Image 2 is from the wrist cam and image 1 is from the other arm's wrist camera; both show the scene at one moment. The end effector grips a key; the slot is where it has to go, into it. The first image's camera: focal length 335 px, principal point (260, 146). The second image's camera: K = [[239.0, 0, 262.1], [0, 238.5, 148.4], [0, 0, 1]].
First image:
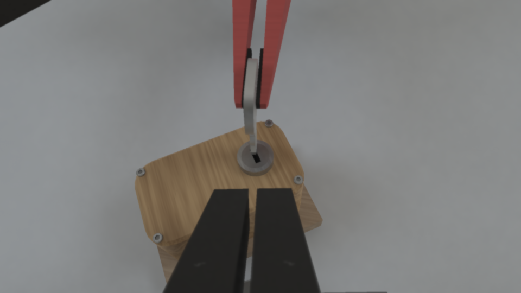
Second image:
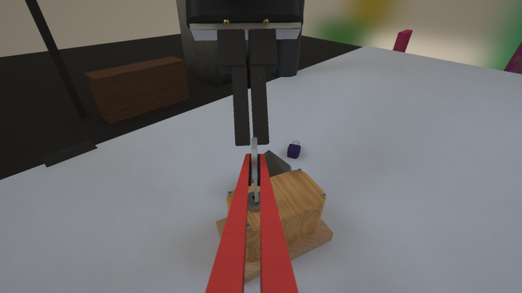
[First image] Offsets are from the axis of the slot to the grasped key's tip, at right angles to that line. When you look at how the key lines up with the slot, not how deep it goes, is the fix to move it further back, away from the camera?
No

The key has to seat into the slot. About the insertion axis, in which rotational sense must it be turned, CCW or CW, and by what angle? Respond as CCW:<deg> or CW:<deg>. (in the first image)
CCW:26

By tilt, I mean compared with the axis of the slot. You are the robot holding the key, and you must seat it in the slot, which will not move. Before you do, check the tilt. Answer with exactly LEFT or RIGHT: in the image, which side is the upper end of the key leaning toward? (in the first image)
RIGHT

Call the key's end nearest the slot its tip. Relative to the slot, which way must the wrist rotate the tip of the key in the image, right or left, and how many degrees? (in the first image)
Right, 3 degrees

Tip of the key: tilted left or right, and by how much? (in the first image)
Left by 3°
